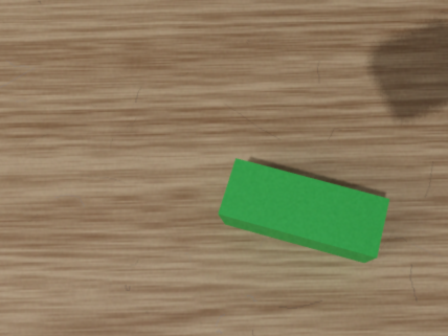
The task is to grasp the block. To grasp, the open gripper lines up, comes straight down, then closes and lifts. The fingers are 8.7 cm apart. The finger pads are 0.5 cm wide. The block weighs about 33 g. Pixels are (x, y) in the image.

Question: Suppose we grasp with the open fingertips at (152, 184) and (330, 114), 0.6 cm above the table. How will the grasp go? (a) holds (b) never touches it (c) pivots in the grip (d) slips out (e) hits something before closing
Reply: b
